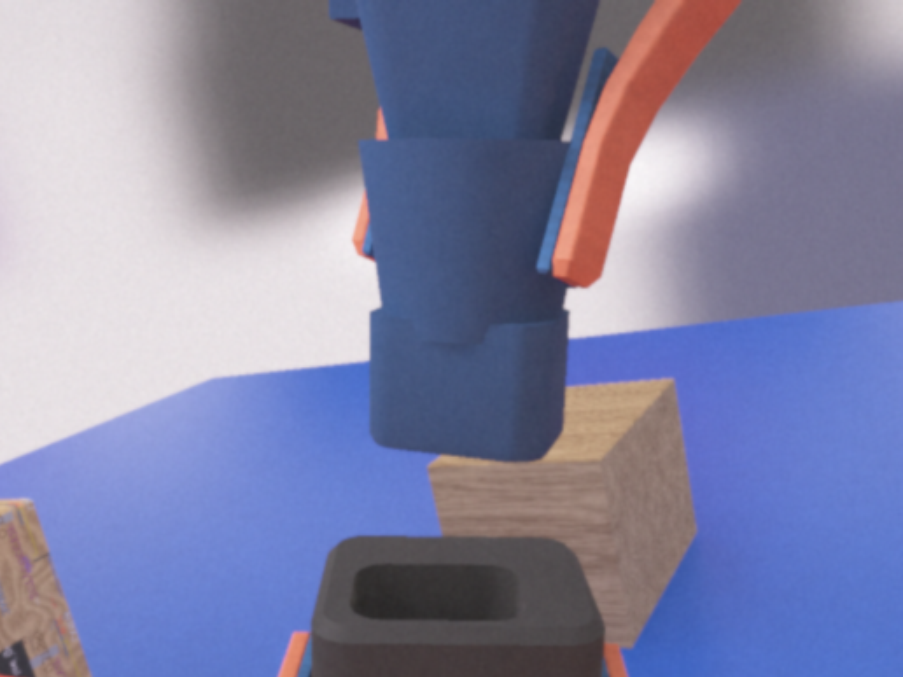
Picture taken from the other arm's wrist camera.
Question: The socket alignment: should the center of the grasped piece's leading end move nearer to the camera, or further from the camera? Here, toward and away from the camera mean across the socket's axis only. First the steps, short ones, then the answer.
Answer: Tip at (467, 438), socket at (436, 590)
Gap along the axis ≈ 28.9 mm
Pushed straight in, it lands at (463, 602)
Its miss has a component of 11.2 px nearer to the camera
Scale that way ≈ 2.65 px/mm
Offset = 11.2 / 2.65 = 4.2 mm
Final answer: Further
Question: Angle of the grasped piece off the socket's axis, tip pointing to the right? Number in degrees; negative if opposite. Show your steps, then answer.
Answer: Tip at (467, 438)
50 mm back along its center line: (476, 108)
If it were straight, that would be at (476, 108)
The difference has a component of 0.0 px to the left
At about 6.88 px/mm, that's 0.0 / 6.88 = 0.0 mm
Its tail end leans asin(0.0 / 50) = 0° that way
Final answer: 0
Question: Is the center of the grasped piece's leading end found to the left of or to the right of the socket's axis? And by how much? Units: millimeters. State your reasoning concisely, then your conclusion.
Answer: Tip at (467, 438), socket at (436, 590)
Gap along the axis ≈ 28.9 mm
Pushed straight in, it lands at (463, 602)
Its miss has a component of 26.4 px to the right
Scale that way ≈ 5.85 px/mm
Offset = 26.4 / 5.85 = 4.5 mm
Final answer: 4.5 mm right
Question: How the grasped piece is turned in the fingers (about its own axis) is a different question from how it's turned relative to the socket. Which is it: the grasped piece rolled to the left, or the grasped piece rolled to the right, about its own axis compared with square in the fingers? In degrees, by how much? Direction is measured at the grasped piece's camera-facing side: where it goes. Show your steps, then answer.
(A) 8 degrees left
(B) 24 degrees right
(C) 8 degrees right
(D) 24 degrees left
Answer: Across its tip, its midline runs from (387, 429) to (551, 447)
Square in the fingers, that would run from (406, 421) to (536, 456)
So it's rolled about 24° to the right
Final answer: B
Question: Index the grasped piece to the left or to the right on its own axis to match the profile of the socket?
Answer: Right
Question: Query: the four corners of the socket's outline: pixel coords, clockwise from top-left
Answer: (356, 563), (515, 565), (528, 621), (347, 619)
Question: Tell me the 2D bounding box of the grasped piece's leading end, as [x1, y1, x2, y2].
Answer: [364, 414, 564, 466]
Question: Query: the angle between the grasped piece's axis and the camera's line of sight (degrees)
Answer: 73
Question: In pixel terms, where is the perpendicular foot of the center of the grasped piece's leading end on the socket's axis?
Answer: (439, 430)
